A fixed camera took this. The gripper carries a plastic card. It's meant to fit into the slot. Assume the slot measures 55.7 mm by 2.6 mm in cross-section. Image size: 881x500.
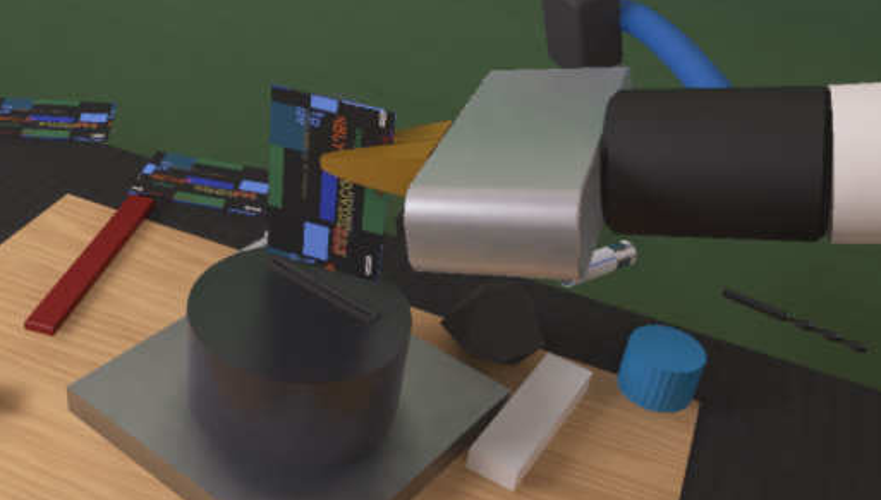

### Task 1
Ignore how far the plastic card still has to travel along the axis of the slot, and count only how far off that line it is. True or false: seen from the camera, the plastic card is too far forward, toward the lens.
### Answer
False

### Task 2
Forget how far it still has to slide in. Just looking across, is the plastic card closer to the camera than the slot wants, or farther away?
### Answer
farther away

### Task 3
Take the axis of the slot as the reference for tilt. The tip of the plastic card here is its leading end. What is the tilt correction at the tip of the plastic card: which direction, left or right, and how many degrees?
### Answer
Left, 2°

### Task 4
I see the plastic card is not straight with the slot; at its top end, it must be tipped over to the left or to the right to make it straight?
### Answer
It must be tipped to the right.

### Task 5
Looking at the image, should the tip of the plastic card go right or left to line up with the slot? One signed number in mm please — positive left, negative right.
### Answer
-1.1

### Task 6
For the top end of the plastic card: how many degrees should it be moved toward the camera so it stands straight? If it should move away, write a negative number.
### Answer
-2°

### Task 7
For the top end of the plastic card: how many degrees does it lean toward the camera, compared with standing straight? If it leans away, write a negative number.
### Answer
+2°

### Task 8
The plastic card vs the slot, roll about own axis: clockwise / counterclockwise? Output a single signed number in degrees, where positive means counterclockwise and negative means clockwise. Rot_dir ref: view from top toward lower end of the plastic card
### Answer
18

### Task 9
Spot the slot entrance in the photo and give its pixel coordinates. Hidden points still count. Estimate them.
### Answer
(322, 286)

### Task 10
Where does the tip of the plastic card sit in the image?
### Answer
(321, 266)

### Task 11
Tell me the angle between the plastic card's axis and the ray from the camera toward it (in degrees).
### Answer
53

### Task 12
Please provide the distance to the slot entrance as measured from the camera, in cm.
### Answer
47.6 cm

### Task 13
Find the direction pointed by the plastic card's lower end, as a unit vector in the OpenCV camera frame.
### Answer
[-0.03, 0.81, 0.58]

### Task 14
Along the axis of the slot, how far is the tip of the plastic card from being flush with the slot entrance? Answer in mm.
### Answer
5.2 mm

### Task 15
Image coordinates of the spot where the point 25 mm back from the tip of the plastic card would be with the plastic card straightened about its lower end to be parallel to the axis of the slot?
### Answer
(326, 220)

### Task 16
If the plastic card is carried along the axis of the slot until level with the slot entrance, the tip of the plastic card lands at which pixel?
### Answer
(320, 275)

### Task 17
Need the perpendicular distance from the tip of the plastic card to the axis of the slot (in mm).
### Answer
8.3
